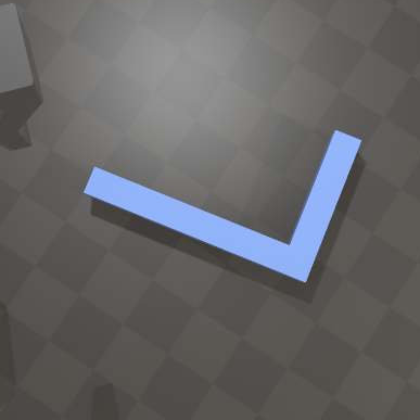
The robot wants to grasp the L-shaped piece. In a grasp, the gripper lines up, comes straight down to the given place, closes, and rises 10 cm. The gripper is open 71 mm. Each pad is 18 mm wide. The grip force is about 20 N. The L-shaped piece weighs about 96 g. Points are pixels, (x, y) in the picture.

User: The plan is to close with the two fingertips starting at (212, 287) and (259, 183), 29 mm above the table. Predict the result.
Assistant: The fingers miss it, and close on air.
